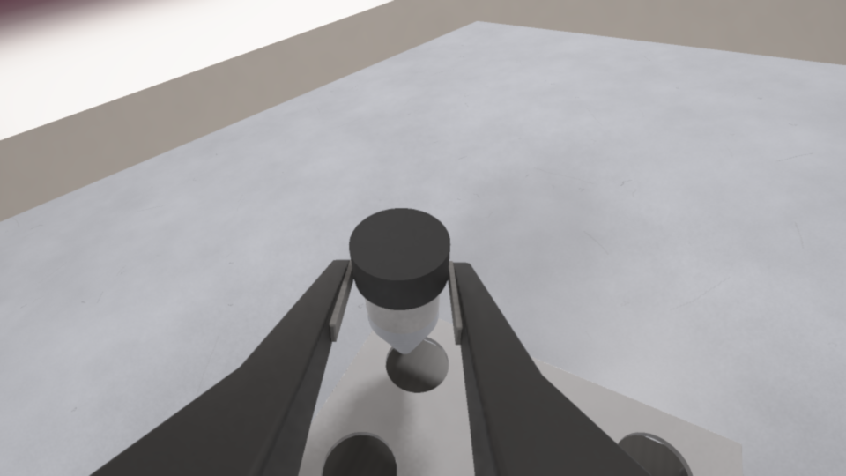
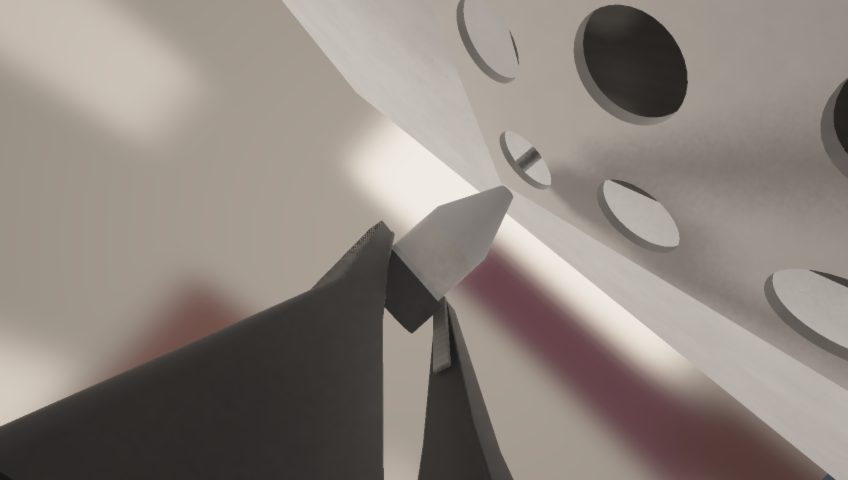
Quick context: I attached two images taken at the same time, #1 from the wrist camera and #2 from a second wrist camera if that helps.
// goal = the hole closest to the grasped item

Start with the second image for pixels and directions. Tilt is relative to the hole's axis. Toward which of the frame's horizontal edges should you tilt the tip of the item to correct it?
Toward the bottom edge

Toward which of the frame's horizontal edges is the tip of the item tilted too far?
Toward the top edge

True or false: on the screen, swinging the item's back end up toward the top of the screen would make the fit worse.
False

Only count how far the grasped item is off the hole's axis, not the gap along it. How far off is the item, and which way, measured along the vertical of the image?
4 mm toward the bottom

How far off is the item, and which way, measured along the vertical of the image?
4 mm toward the bottom

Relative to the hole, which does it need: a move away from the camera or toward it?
toward

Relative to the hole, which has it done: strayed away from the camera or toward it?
away

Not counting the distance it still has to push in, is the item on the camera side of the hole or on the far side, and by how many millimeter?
On the far side, 1 mm.
